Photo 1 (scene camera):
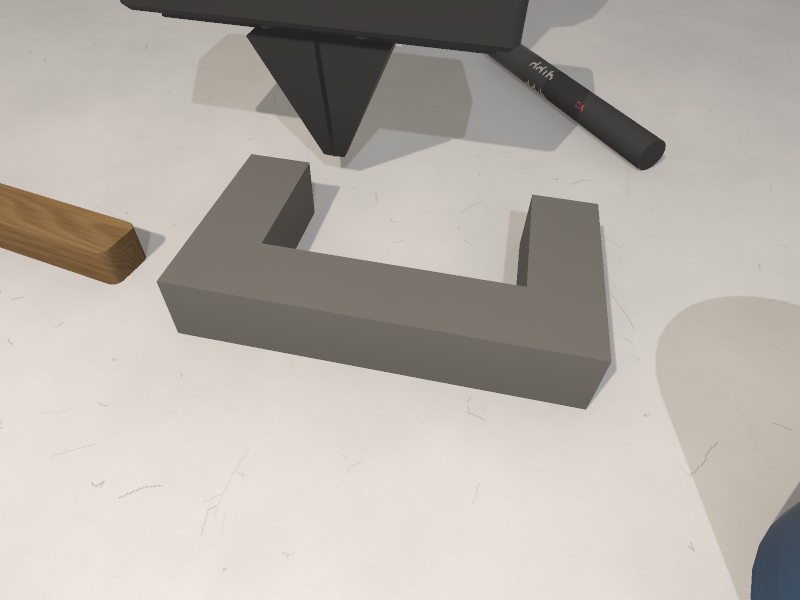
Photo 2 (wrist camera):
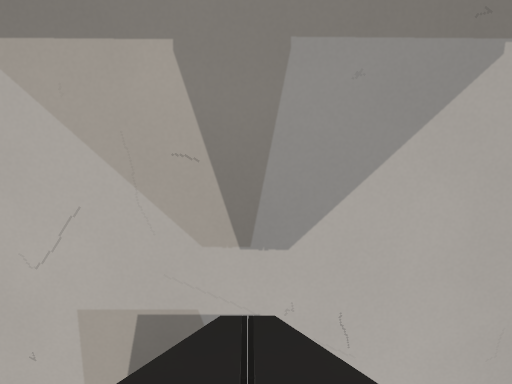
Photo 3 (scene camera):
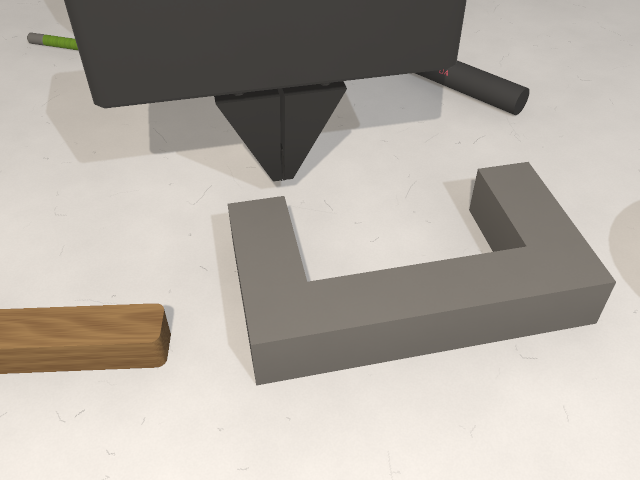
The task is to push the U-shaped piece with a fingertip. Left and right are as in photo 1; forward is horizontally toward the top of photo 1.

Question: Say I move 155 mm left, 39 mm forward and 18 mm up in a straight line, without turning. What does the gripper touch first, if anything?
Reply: Nothing
